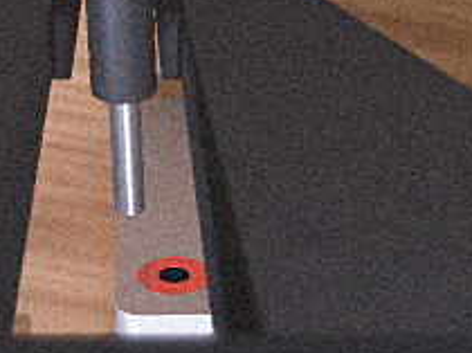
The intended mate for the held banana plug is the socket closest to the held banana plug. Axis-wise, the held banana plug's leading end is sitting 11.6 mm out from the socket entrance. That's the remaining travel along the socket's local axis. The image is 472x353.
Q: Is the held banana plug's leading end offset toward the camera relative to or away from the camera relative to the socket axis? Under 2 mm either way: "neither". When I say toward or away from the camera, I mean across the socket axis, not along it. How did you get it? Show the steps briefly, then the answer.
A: Tip at [130, 210], socket at [173, 275]
Gap along the axis ≈ 11.6 mm
Pushed straight in, it lands at [132, 294]
Its miss has a component of 18.6 px toward the camera
Scale that way ≈ 3.88 px/mm
Offset = 18.6 / 3.88 = 4.8 mm
Final answer: Toward
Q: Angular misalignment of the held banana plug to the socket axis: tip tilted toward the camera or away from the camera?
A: Away
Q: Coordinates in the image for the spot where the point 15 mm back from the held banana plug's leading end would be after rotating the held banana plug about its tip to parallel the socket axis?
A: [127, 98]
